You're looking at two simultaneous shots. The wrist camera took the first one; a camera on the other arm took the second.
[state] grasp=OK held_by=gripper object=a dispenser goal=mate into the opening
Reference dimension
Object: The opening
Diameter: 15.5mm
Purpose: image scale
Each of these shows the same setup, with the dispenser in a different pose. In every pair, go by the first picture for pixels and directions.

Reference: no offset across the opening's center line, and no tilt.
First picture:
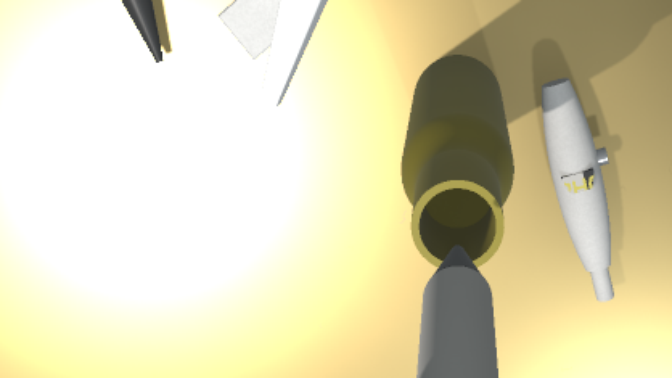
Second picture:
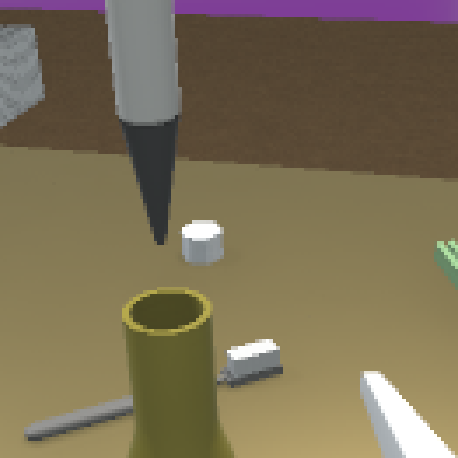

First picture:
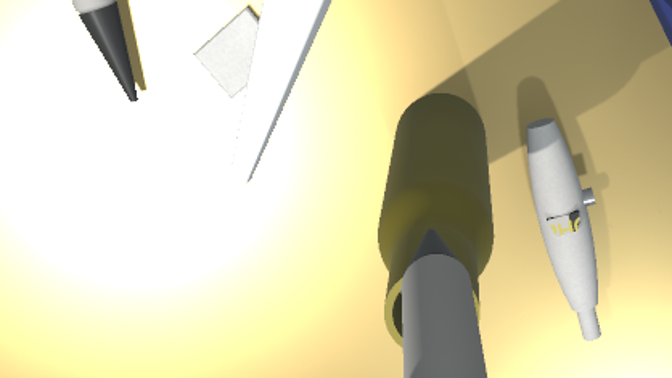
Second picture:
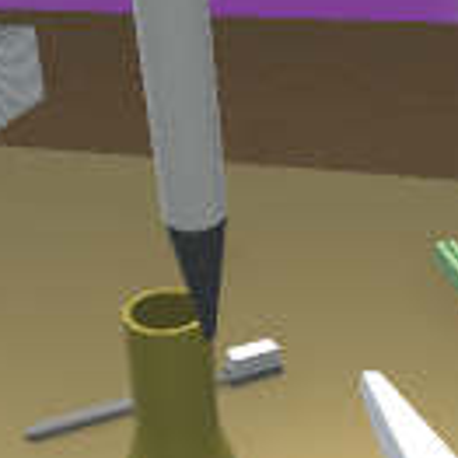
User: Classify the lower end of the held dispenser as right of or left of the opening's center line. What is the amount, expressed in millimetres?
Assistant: 1.0 mm left

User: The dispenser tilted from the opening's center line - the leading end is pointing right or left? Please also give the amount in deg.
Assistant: 3° left
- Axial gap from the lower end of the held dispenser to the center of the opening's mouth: 1.5 mm

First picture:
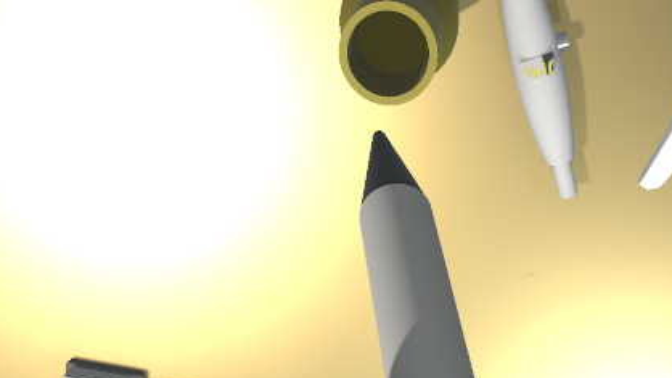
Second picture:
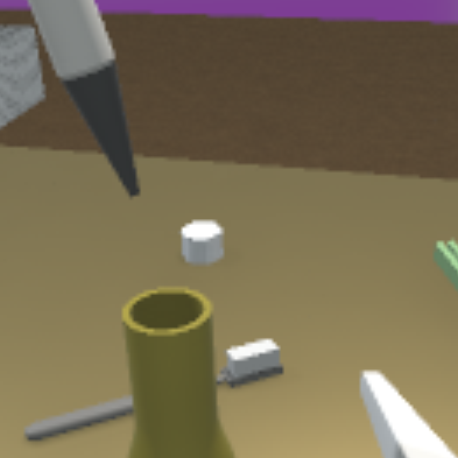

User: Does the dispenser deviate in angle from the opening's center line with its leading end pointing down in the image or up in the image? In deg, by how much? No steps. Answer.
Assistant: 15° up

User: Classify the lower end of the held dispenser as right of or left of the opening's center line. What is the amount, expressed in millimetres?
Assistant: 0.7 mm left

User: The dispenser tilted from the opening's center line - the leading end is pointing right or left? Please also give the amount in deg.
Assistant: 9° left
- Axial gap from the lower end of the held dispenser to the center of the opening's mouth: 22.4 mm

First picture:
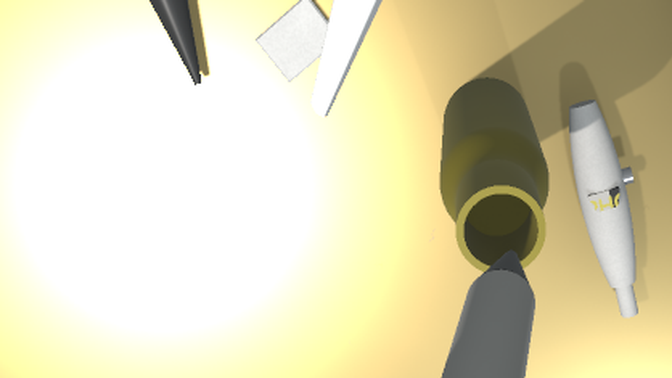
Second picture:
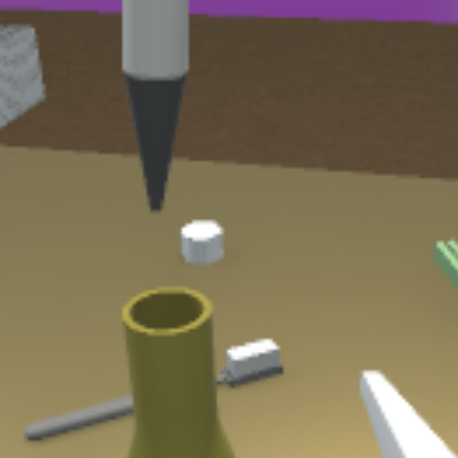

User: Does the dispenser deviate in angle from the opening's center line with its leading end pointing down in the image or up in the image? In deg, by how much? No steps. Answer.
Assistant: 1° up

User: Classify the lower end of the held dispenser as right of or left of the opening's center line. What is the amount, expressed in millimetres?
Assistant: 1.1 mm right

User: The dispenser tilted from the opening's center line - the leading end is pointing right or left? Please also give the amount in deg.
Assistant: 6° right
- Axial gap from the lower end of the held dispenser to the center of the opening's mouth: 23.6 mm
